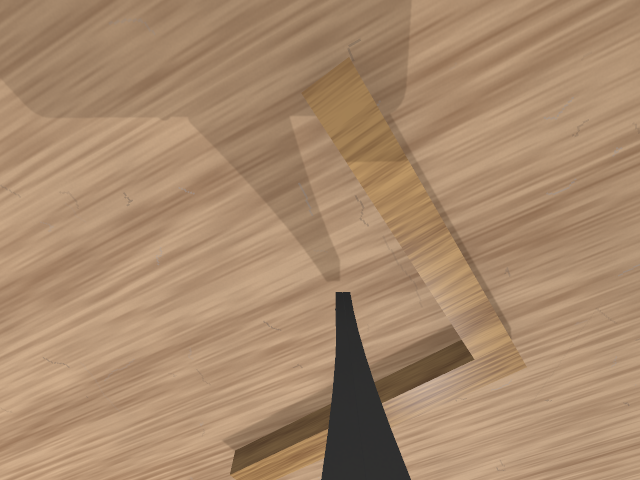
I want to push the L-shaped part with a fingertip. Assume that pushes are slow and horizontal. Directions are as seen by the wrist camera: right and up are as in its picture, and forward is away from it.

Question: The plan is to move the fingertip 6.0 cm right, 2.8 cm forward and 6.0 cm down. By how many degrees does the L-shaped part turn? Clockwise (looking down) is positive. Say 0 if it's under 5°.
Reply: 0

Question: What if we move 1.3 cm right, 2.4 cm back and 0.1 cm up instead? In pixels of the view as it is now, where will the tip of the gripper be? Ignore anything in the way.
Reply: (383, 306)
